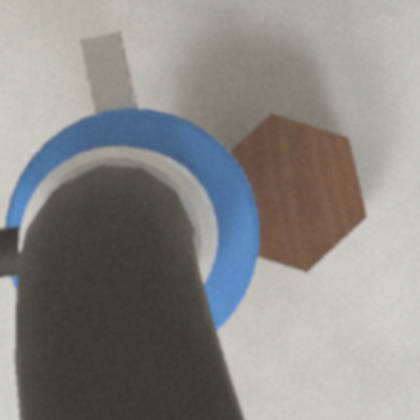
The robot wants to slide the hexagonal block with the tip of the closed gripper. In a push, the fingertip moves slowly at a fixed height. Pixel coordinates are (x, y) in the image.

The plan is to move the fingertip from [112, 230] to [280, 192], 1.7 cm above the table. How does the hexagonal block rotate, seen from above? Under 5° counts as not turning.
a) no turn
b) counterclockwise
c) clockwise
a

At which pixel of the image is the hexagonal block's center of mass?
[288, 192]

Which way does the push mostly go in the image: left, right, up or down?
right
